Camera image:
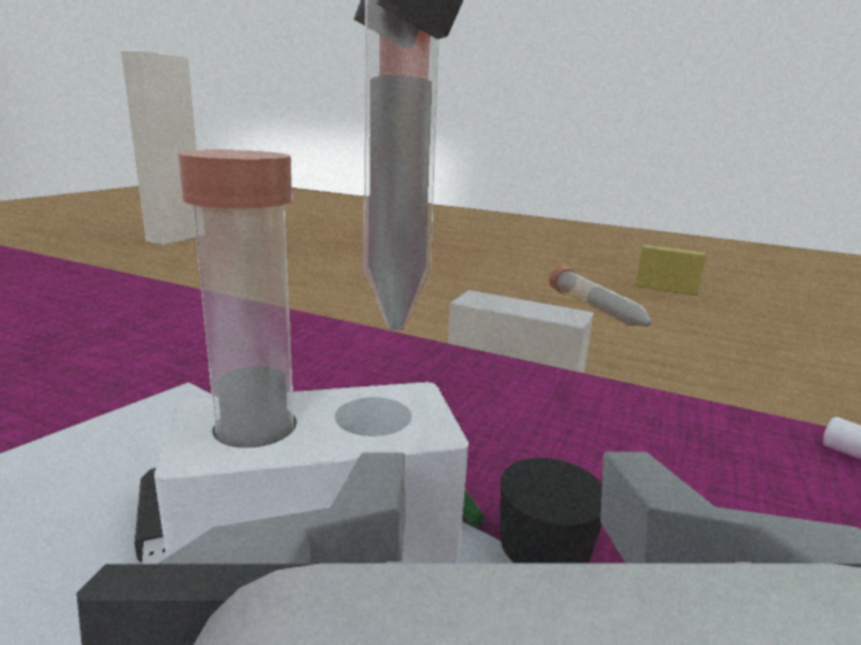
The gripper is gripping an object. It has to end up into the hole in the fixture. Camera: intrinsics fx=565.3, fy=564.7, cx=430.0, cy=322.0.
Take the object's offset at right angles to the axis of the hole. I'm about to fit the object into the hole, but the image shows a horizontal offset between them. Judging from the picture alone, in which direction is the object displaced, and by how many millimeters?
Right, 5.1 mm.
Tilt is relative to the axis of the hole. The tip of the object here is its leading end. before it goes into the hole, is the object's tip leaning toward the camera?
yes
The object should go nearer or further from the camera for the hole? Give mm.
Nearer, 16.1 mm.
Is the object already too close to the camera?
No
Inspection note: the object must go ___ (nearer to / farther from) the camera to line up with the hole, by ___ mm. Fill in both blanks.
Nearer to, 16.1 mm
